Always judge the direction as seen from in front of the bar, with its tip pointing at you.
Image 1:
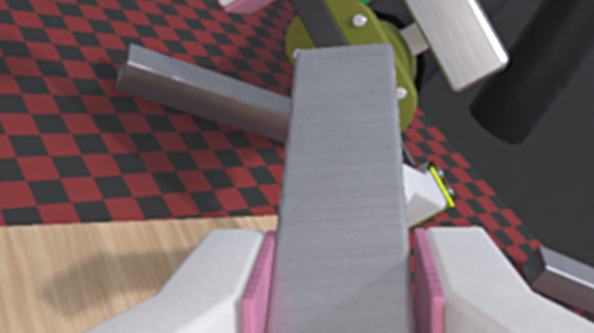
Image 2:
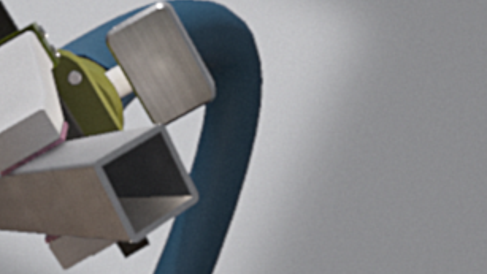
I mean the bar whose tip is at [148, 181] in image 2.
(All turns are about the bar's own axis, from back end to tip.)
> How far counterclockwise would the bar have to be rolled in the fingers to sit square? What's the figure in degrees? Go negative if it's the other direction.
5.1

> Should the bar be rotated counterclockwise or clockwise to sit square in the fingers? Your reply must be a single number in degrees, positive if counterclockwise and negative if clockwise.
5.1

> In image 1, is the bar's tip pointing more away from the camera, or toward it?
Away
